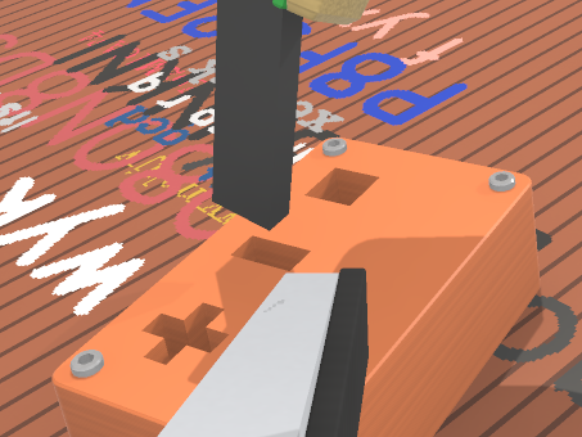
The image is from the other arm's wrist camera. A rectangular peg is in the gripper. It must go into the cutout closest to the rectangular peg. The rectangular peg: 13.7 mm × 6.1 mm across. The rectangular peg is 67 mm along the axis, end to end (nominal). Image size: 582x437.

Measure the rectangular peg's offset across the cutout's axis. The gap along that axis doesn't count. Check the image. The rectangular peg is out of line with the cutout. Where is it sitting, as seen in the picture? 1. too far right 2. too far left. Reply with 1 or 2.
2
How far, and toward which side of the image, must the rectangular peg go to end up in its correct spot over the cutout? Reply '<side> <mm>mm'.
right 2.0mm
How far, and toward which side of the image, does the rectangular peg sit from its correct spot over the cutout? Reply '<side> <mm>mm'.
left 2.0mm
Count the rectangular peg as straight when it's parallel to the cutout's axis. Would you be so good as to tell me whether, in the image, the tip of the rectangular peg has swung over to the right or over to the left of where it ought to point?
It has swung 11° over to the left.
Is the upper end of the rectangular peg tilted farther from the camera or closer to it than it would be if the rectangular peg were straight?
closer
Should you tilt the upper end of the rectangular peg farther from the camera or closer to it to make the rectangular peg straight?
farther
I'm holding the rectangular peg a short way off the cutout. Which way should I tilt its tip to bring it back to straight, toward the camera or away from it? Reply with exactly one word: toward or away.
toward
